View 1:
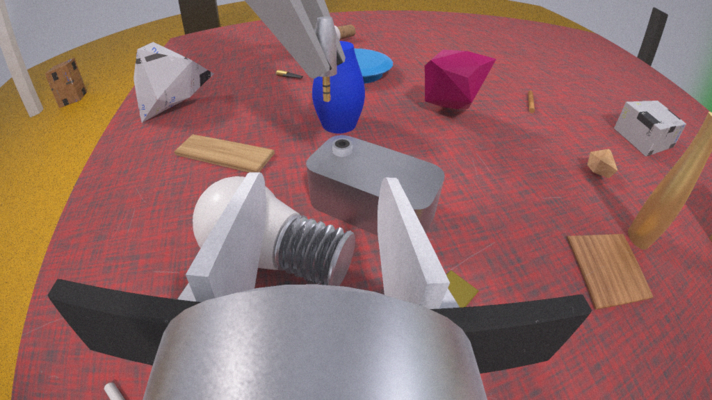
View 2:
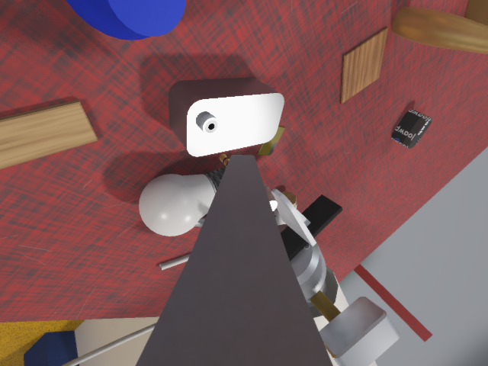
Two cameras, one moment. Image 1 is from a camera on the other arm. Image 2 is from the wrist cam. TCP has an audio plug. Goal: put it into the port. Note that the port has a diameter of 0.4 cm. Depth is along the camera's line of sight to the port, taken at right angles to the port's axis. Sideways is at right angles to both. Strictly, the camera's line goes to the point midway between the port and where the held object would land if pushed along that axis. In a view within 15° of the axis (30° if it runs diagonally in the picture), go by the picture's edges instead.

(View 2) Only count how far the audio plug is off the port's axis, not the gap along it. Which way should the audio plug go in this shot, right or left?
It should go right.

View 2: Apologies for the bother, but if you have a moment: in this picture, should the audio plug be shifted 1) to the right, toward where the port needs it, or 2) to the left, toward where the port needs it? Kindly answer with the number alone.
1

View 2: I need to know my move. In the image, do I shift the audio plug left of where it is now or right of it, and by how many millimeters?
Right of it, 6.6 mm
